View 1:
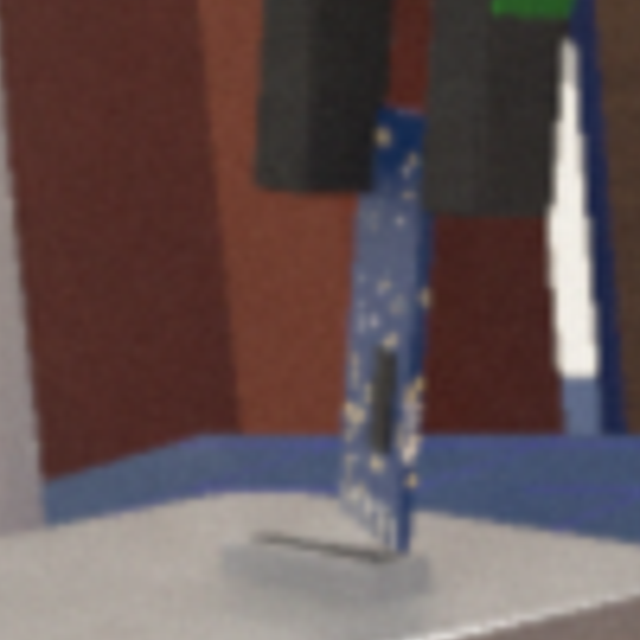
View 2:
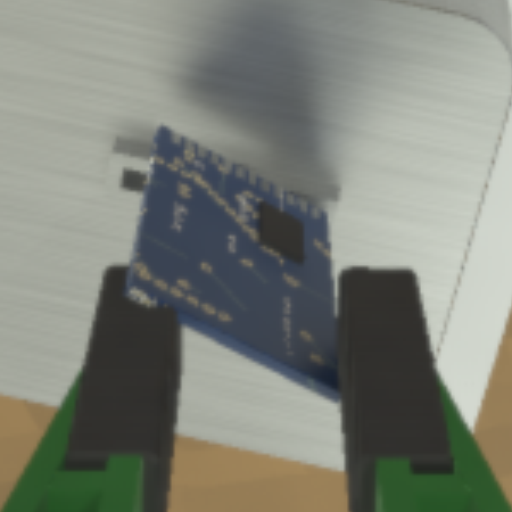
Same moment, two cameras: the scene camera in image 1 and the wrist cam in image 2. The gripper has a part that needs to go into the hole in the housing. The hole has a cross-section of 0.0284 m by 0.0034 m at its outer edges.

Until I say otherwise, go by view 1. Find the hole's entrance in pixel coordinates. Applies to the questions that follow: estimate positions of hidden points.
(320, 547)
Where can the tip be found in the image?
(372, 530)
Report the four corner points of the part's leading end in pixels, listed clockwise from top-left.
(337, 510), (350, 510), (410, 552), (396, 552)
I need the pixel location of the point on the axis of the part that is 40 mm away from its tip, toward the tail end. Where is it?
(396, 177)
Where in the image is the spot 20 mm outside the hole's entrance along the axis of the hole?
(304, 373)
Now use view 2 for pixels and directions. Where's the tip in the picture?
(241, 172)
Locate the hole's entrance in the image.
(219, 199)
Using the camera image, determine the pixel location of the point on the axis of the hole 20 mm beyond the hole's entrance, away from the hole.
(198, 278)
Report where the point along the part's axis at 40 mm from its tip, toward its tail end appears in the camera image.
(236, 312)
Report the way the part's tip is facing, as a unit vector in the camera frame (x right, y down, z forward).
[0.01, -0.31, 0.95]
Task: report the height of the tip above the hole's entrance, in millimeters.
1.1 mm
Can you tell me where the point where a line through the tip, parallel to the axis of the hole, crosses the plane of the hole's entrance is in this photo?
(242, 168)
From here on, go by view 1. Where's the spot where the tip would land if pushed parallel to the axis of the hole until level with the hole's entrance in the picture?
(373, 540)
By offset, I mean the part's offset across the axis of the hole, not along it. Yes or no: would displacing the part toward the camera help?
Yes
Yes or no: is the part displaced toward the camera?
No
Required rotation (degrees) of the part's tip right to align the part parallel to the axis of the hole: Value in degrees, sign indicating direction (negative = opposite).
9.1
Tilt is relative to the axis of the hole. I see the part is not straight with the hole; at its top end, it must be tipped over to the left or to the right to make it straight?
It must be tipped to the left.
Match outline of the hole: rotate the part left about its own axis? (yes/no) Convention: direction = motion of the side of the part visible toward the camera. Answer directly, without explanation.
no
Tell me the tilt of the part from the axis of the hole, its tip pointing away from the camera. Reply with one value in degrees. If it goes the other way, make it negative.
0.1
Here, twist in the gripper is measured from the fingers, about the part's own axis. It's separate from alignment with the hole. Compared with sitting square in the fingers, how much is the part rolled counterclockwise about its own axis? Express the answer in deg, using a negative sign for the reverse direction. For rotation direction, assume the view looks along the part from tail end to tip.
-29.5
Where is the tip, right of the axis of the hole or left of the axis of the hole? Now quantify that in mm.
right, 6.1 mm
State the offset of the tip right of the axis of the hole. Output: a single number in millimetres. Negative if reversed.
6.1
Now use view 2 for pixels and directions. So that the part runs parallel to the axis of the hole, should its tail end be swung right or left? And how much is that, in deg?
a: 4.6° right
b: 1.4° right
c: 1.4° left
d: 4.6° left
d
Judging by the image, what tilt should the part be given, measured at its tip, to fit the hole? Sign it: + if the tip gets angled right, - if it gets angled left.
4.6°
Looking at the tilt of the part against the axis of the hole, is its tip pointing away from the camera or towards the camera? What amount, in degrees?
away, 7.8°
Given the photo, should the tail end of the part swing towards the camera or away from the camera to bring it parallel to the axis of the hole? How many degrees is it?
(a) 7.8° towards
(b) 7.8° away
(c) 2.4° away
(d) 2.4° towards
b
